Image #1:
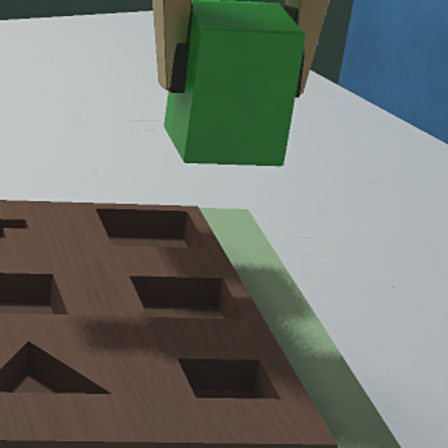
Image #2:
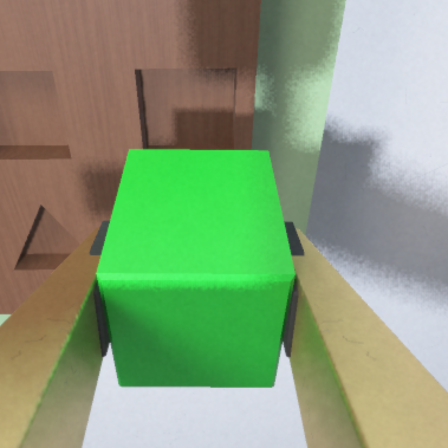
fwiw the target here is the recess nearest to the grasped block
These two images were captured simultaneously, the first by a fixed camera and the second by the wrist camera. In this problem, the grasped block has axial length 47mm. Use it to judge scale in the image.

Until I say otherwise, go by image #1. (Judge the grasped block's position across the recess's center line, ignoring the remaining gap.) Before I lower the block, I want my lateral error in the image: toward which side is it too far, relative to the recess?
The right.
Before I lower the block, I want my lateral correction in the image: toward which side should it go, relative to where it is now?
The left.
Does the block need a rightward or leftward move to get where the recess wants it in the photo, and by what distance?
Leftward, 4.5 mm
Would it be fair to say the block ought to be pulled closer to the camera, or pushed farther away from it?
pulled
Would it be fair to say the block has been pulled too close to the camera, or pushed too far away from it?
pushed
